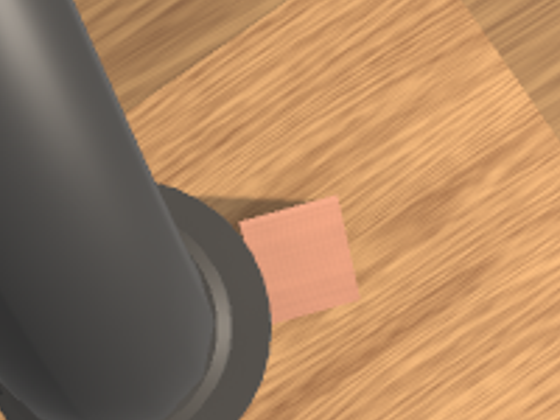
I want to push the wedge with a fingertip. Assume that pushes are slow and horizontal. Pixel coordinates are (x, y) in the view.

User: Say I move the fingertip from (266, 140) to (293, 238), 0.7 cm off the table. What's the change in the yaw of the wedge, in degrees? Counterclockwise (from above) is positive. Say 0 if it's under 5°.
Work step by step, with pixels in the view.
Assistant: In the view, it goes mostly down.
The center of mass is at (296, 248).
The push's line passes through the center of mass.
Pushing down, through the center of mass, slides it with almost no turn.
Answer: 0
